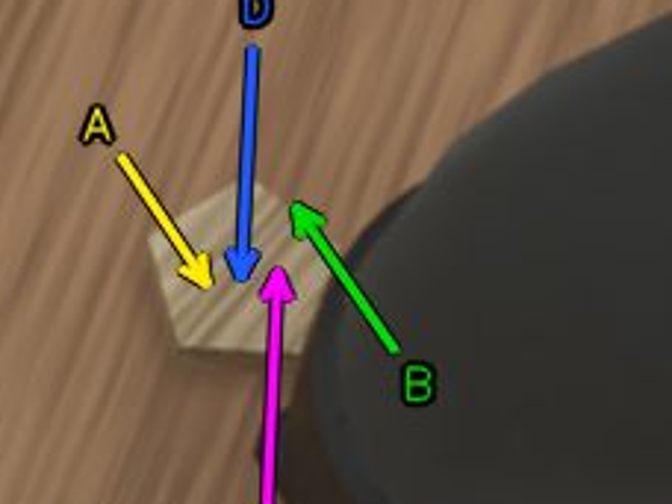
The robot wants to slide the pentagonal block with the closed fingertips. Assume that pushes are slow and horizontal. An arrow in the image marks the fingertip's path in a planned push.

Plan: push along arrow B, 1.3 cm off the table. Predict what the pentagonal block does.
It slides, and turns counterclockwise by about 40° (seen from above).

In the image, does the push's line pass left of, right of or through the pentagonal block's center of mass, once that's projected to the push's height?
Right of it

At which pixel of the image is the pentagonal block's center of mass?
(240, 283)

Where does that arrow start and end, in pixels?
From (394, 349) to (296, 208)
